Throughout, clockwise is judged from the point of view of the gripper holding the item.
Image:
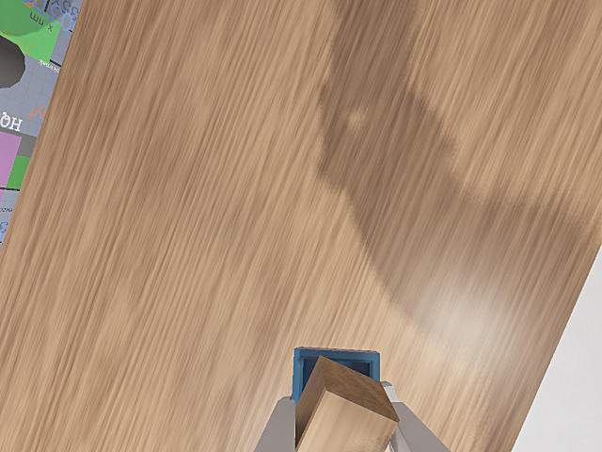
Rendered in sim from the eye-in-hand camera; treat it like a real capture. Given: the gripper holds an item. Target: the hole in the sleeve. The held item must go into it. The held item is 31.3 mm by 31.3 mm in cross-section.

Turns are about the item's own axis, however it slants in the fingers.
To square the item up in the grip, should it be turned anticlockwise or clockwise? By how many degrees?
Anticlockwise, 23 deg

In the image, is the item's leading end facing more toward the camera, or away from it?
Away
